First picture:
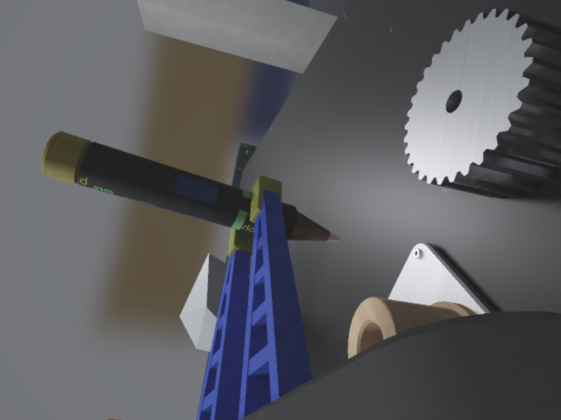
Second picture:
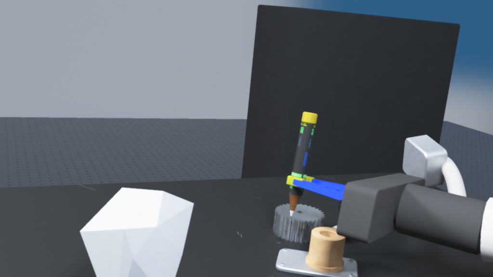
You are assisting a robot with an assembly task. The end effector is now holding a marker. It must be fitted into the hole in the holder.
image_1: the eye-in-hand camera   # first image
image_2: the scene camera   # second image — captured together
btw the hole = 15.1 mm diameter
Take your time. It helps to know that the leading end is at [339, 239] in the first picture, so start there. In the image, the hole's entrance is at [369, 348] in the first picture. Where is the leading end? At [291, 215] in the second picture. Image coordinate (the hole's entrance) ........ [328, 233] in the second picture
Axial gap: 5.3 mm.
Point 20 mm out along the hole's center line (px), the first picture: [305, 341]
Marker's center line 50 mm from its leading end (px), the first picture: [207, 199]
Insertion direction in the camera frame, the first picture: [0.96, 0.19, 0.19]
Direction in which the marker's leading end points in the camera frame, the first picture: [0.91, 0.29, 0.30]
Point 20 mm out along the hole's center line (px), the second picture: [331, 212]
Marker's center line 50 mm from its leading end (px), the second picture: [301, 162]
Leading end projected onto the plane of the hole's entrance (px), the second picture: [290, 221]
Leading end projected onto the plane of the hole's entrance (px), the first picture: [352, 241]
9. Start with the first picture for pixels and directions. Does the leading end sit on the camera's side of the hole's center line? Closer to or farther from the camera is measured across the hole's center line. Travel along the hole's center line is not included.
No
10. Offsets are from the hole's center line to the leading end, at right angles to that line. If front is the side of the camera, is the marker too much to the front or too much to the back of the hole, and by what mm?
Too much to the back, 19 mm.
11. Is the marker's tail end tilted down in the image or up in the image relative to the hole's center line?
Up
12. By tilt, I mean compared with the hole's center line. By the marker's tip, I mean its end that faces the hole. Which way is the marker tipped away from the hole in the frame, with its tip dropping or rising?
dropping
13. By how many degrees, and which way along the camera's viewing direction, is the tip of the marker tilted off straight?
8° away from the camera
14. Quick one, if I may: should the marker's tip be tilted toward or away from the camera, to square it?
Toward
